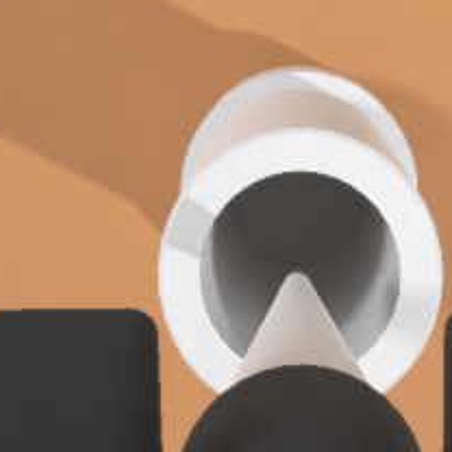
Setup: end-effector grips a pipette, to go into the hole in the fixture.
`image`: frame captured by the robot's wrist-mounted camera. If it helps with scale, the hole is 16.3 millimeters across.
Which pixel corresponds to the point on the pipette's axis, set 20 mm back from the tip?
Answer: [298, 342]

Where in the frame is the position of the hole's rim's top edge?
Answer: [300, 170]

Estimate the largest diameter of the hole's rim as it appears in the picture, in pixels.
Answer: 208 px

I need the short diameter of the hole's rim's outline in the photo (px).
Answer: 200 px

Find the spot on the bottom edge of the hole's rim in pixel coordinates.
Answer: [300, 378]

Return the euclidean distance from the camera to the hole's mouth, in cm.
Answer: 13.0 cm

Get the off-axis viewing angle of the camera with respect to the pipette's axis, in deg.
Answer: 10°

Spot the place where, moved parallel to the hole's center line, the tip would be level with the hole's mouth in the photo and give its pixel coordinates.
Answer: [297, 283]

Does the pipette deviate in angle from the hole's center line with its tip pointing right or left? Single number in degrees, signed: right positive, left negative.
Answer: 0

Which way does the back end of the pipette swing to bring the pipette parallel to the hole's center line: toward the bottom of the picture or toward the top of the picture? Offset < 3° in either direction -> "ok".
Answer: ok

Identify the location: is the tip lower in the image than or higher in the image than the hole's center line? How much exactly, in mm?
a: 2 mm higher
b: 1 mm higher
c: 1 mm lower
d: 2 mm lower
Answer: c

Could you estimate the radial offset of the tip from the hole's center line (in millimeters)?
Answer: 1 mm
